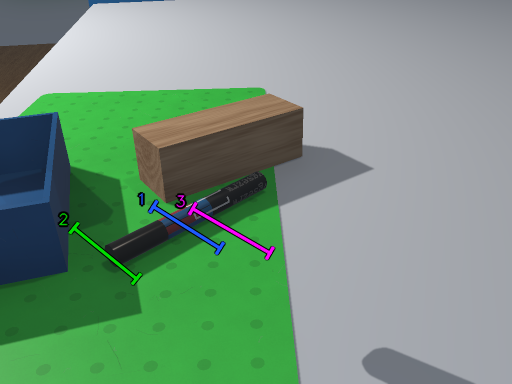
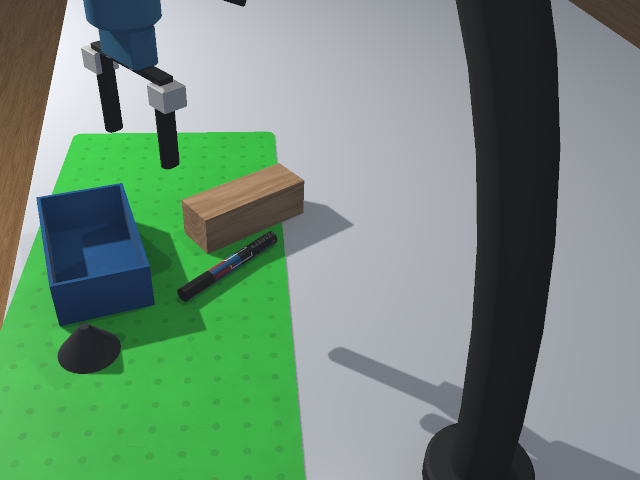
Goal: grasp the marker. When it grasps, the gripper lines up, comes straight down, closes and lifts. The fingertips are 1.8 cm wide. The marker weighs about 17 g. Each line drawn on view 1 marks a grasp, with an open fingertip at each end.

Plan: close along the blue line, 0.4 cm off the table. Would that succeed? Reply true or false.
true

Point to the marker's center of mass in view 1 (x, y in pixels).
(194, 213)
